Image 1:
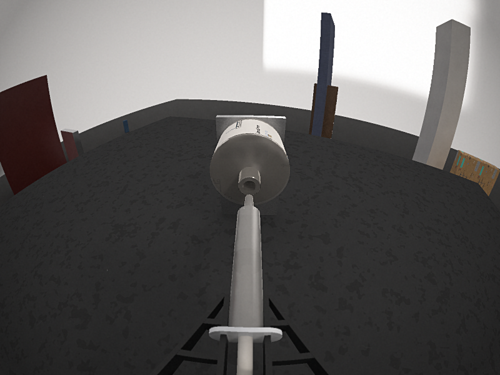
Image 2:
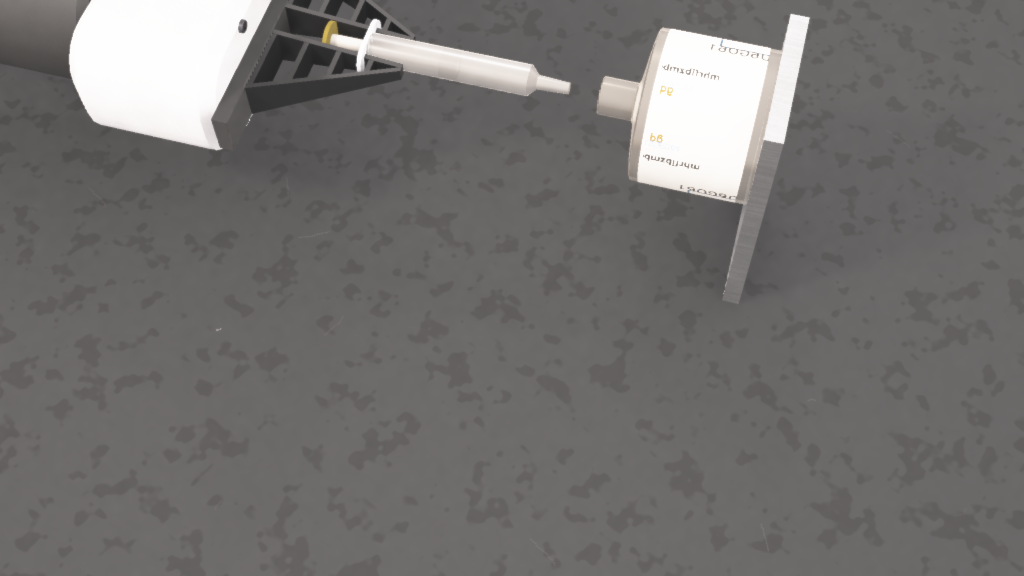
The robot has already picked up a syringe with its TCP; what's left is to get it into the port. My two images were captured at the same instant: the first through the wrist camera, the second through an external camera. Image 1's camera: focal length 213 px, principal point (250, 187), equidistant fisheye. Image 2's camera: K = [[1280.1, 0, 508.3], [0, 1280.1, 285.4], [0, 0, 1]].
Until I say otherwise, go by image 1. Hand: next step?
It's lined up and straight, so push it straight in.
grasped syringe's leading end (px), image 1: (249, 197)
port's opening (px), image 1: (249, 186)
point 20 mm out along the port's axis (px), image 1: (248, 206)
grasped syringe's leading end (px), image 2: (569, 88)
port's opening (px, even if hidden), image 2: (600, 95)
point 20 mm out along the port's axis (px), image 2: (546, 83)
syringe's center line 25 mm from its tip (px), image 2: (501, 74)
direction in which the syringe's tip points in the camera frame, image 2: [0.96, 0.22, -0.15]
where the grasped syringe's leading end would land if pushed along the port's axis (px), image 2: (600, 95)
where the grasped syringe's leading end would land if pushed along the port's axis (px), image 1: (249, 186)

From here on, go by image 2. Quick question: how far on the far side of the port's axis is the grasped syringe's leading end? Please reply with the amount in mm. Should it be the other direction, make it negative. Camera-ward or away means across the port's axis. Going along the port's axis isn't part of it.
0.0
